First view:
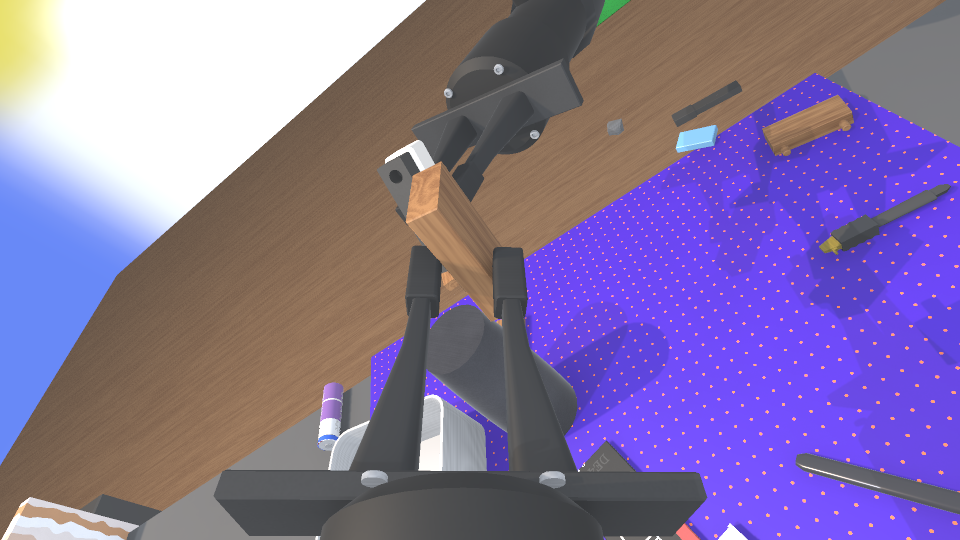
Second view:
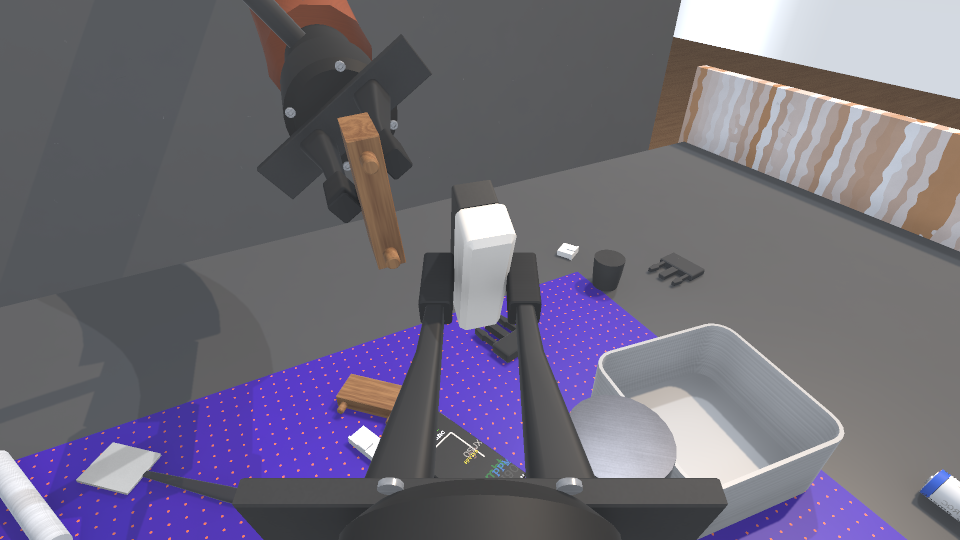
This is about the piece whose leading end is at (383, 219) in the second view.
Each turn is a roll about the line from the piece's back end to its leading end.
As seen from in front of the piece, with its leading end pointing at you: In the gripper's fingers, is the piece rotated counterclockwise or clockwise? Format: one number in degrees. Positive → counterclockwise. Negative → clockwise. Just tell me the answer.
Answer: -31

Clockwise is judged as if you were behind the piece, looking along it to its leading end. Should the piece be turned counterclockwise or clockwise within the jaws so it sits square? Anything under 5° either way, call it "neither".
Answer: clockwise
